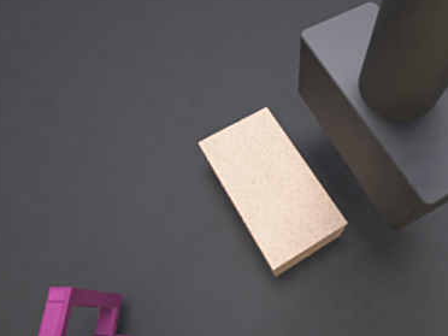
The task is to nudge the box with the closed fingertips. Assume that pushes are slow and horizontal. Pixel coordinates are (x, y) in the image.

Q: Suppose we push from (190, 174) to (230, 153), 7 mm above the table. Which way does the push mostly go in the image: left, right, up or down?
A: right

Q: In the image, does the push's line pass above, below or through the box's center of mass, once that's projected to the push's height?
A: Above it

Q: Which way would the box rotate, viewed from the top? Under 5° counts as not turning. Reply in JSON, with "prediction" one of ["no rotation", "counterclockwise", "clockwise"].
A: {"prediction": "clockwise"}
